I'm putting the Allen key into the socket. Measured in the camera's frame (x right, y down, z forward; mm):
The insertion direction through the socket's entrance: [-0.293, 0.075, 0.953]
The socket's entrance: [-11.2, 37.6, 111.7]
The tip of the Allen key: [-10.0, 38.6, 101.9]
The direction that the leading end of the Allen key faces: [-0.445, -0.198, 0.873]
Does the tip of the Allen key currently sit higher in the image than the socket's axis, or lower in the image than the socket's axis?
Lower
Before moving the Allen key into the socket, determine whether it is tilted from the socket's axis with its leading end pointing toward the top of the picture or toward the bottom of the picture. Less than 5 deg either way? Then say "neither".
Up
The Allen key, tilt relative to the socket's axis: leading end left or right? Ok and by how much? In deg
10 deg left
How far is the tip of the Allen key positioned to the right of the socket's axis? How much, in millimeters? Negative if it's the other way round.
-2
